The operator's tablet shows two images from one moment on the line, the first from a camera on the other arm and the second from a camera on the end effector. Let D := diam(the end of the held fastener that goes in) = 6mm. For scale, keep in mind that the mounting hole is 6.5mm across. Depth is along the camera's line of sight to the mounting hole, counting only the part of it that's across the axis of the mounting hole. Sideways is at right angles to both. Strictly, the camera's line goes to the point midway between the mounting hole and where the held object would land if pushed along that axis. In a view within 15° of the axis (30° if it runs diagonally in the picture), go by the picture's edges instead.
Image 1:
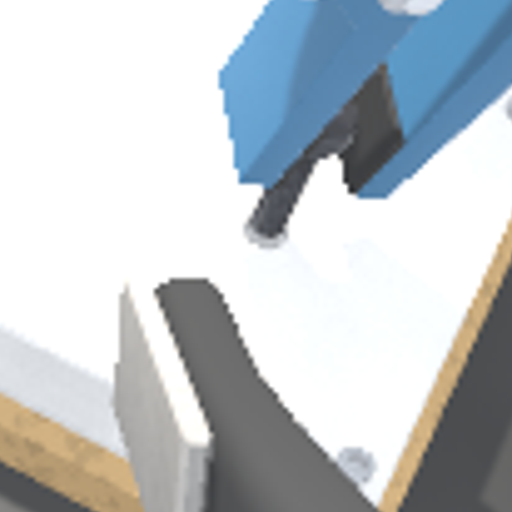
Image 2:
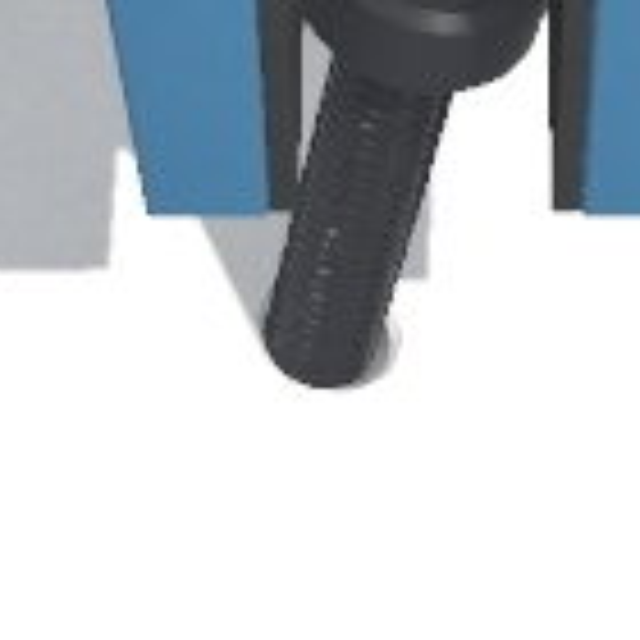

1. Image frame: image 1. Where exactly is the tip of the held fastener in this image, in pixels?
[267, 223]
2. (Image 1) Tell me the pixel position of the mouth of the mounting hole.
[264, 230]
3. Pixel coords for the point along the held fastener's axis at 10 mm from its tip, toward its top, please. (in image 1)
[284, 187]
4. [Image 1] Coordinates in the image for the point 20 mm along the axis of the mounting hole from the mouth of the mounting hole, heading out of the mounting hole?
[299, 156]
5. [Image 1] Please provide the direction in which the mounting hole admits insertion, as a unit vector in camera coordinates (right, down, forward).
[-0.07, 0.52, 0.85]
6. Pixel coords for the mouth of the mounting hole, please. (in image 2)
[330, 329]
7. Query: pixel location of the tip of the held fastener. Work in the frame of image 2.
[318, 344]
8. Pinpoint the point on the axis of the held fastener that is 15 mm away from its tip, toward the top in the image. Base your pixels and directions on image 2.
[373, 147]
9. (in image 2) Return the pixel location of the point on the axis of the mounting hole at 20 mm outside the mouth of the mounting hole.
[407, 57]
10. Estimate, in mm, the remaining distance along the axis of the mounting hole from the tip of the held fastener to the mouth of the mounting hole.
0 mm
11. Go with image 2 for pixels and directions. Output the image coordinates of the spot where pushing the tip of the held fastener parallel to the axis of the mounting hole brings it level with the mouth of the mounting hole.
[318, 346]
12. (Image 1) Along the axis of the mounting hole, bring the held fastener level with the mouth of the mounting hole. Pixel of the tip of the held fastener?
[266, 224]
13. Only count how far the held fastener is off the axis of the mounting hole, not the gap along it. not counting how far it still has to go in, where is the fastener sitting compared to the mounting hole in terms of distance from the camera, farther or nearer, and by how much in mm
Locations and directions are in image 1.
farther, 1 mm
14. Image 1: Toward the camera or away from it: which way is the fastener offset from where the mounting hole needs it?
Away
